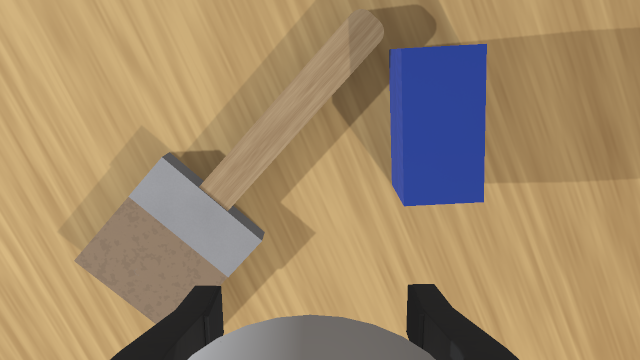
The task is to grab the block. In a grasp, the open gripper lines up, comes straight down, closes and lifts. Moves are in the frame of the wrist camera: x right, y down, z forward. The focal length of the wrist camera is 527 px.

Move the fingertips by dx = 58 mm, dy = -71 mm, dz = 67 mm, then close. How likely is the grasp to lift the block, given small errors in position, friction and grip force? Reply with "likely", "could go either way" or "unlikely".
likely

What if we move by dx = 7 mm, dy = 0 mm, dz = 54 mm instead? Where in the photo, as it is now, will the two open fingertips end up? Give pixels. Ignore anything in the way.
(262, 278) and (402, 277)

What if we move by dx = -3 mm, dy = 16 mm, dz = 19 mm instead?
(224, 341) and (390, 339)

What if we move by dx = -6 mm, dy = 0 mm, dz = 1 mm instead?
(206, 308) and (389, 307)

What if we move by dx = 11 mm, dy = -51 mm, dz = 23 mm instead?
(265, 155) and (427, 154)
